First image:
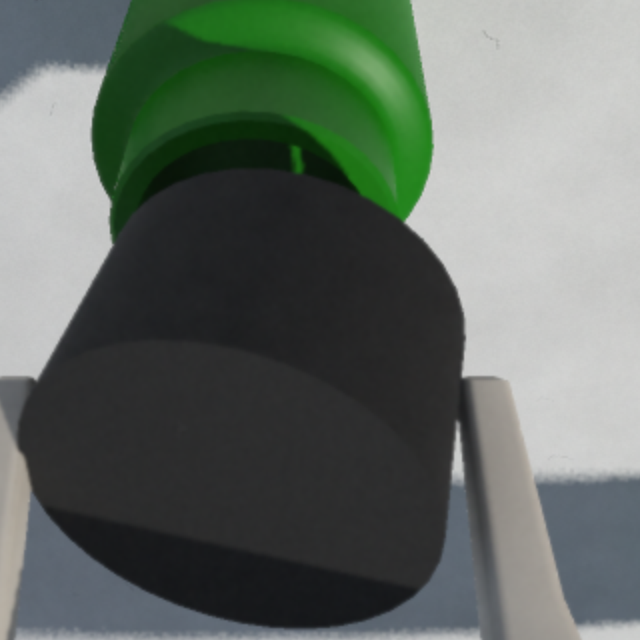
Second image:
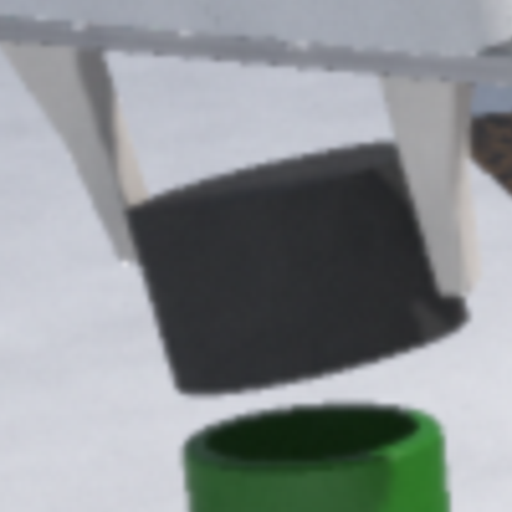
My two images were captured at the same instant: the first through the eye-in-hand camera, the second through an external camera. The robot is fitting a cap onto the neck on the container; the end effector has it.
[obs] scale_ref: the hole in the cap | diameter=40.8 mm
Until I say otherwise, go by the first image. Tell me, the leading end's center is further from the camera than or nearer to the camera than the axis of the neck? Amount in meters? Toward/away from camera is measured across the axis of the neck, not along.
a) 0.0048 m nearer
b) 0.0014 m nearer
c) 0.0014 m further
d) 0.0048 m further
c
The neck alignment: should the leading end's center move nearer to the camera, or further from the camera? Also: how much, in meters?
Nearer, 0.0014 m
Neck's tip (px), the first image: (253, 239)
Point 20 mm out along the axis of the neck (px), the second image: (299, 306)
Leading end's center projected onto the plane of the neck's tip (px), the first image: (284, 249)
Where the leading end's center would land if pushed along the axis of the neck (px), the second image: (332, 437)
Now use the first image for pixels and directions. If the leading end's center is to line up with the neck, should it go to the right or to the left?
Left
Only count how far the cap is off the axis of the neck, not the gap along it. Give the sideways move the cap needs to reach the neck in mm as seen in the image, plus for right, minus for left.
-4.2 mm
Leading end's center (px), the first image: (281, 317)
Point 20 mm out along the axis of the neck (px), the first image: (244, 346)
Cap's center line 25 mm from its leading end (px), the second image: (279, 193)
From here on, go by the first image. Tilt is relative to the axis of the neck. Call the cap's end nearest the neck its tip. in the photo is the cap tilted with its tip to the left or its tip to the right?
right
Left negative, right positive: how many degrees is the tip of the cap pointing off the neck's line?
11°
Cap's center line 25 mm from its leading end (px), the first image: (228, 480)
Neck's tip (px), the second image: (312, 433)
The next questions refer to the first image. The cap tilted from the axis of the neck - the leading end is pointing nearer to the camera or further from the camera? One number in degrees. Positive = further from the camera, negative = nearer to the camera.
-1
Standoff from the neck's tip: 0.0131 m
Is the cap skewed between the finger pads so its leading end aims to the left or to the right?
Right
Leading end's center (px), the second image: (324, 354)
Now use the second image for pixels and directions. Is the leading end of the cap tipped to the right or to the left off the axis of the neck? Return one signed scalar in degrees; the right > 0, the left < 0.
10
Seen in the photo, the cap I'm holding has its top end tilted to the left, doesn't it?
Yes
